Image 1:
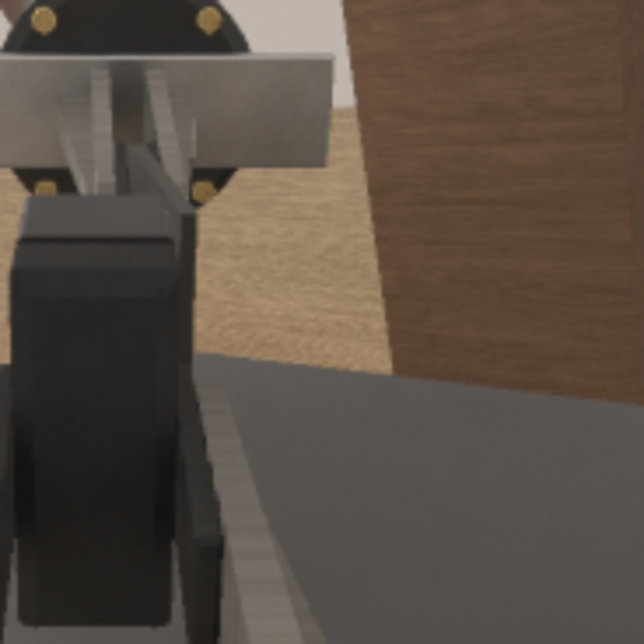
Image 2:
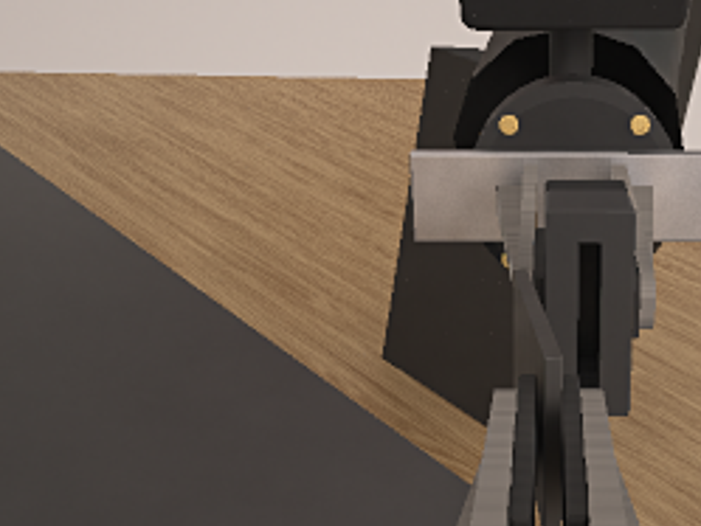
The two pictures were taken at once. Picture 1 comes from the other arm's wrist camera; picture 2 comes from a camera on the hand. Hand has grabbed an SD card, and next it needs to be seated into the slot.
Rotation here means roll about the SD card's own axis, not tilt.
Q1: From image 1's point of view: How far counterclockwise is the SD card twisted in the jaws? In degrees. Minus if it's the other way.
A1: 0
